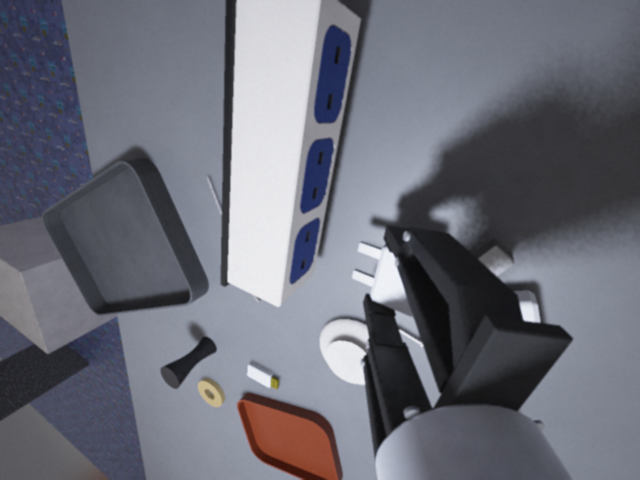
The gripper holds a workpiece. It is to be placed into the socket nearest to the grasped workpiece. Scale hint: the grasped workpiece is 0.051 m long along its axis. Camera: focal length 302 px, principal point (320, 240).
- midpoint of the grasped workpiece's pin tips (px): (356, 259)
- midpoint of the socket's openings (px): (305, 250)
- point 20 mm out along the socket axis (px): (331, 261)
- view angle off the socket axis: 68 deg
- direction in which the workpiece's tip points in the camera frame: [-0.85, -0.33, 0.41]
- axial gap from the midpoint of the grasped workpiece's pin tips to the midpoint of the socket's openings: 32.1 mm
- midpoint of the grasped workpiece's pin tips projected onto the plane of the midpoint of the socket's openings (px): (316, 244)
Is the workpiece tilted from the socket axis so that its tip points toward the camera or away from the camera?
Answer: away
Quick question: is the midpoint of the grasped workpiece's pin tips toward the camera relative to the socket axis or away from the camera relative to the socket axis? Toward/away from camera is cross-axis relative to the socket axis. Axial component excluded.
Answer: away
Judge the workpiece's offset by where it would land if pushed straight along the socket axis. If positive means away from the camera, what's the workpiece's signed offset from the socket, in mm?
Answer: +14.8 mm
